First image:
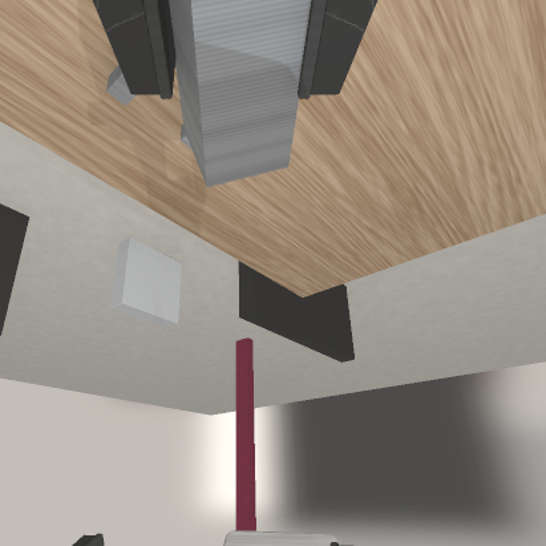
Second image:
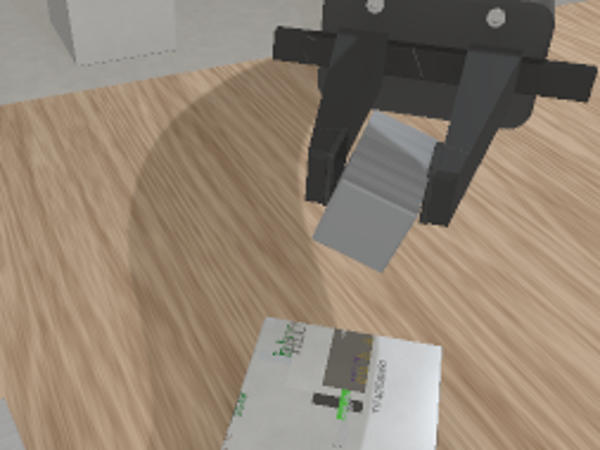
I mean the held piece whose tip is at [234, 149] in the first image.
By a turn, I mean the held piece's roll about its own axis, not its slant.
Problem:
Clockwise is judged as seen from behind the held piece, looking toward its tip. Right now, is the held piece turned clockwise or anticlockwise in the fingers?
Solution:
Anticlockwise
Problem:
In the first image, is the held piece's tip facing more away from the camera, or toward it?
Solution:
Away
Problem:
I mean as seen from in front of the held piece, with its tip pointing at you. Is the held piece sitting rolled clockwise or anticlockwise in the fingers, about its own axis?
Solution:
Clockwise
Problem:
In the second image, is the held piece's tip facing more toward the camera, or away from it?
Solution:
Toward
